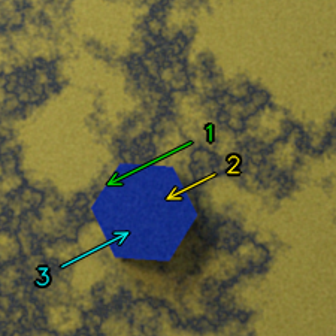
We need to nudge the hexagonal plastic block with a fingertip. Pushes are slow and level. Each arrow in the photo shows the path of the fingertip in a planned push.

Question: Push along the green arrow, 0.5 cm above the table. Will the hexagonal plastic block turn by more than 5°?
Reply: Yes.

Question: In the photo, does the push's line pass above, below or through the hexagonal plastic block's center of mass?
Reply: Above it

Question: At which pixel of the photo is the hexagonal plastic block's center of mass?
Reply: (143, 211)
